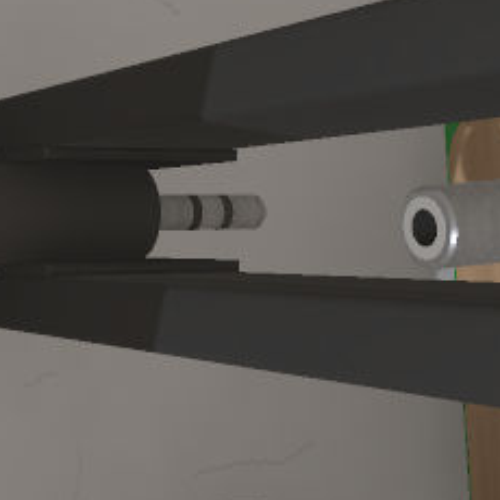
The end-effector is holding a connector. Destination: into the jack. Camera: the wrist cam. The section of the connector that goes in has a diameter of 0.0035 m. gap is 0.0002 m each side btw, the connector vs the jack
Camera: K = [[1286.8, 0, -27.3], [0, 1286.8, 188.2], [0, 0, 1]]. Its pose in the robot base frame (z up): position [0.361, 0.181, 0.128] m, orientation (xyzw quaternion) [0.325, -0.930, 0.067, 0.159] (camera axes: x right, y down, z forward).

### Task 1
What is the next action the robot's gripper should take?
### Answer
Swing the connector's rear end 4° toward the bottom of the picture and 2° to the far side, pivoting on its tip. Move the connector 0.31 cm toward the bottom of the picture and 0.40 cm to the near side. Then slide it straight in.
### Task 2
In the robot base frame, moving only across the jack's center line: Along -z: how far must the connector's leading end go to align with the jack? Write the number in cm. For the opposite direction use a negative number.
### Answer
-0.41
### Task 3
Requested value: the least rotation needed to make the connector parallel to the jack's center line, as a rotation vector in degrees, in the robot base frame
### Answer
[-1, 2, 4]
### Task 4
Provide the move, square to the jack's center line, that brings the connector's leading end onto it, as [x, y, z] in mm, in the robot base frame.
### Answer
[-1.9, 2.1, 4.1]
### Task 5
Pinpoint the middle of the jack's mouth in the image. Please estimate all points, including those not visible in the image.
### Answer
(424, 227)
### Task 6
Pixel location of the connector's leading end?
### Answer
(258, 211)
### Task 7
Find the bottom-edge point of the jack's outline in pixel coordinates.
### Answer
(426, 246)
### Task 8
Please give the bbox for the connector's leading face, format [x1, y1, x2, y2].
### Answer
[252, 199, 265, 223]
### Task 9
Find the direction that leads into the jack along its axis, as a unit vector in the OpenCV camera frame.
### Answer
[0.94, -0.06, 0.34]
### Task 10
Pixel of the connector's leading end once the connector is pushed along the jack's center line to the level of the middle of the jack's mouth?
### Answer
(396, 200)
